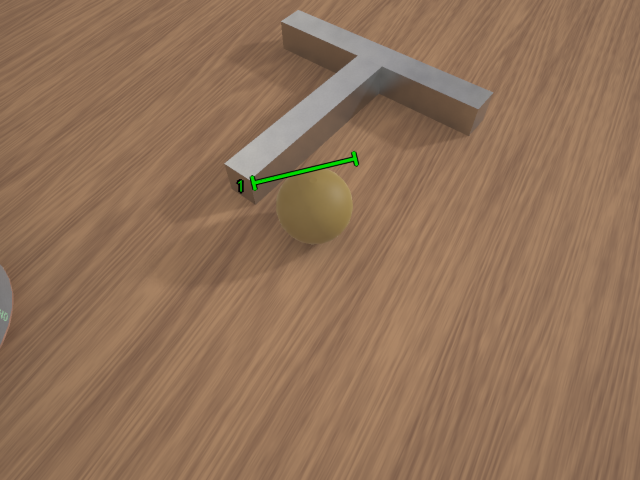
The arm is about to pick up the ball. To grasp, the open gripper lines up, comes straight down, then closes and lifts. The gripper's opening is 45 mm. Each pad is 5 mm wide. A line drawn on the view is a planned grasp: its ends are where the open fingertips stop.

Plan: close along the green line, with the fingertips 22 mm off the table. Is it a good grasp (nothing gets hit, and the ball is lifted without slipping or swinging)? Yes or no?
No
